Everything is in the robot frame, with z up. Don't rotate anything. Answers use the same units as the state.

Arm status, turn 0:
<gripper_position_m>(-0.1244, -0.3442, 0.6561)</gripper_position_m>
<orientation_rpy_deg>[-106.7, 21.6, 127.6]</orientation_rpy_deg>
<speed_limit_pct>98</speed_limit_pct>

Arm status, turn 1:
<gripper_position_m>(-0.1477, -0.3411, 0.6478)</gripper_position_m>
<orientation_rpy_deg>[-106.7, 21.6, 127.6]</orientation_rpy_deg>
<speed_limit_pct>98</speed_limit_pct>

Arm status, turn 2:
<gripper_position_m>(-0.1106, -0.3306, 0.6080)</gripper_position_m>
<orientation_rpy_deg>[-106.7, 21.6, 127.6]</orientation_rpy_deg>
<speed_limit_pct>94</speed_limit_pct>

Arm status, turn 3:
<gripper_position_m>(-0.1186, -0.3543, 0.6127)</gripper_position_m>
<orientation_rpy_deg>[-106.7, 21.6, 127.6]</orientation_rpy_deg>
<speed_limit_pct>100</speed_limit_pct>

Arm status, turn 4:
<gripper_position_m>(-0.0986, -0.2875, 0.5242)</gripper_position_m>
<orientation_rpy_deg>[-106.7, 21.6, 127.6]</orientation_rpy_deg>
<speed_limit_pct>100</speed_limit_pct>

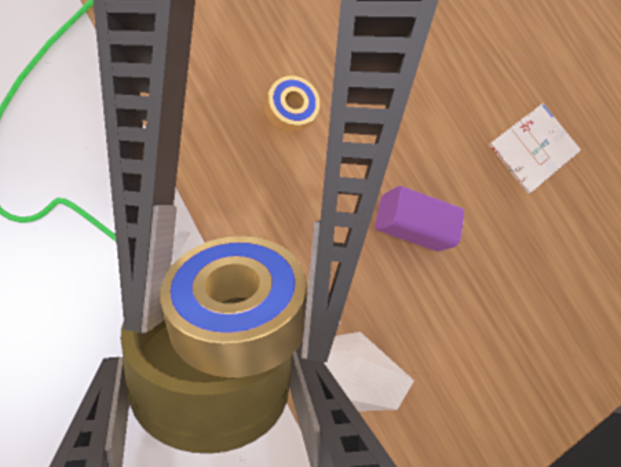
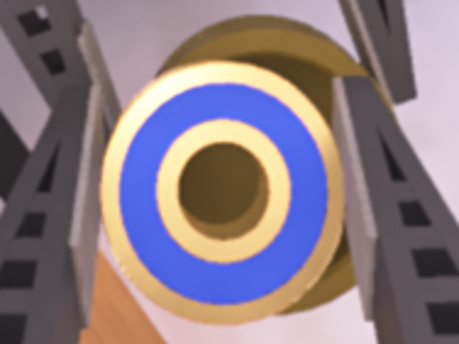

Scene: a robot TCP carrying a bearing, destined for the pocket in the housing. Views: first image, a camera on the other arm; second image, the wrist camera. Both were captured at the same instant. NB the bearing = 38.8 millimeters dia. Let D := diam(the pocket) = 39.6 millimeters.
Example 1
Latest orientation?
[-106.7, 21.6, 127.6]
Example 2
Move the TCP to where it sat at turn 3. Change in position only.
(-0.0200, -0.0668, 0.0885)
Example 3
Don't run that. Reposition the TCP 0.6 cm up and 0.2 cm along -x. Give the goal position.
(-0.1006, -0.2875, 0.5302)
